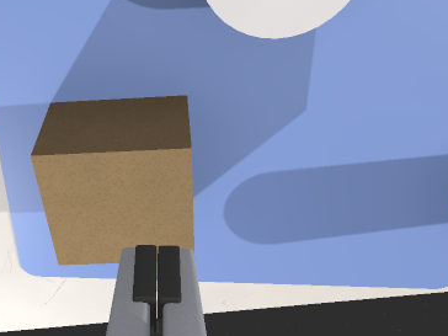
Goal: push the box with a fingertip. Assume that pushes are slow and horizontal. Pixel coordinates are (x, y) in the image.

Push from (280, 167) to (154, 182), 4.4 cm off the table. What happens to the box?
It slides, and turns counterclockwise by about 10° (seen from above).
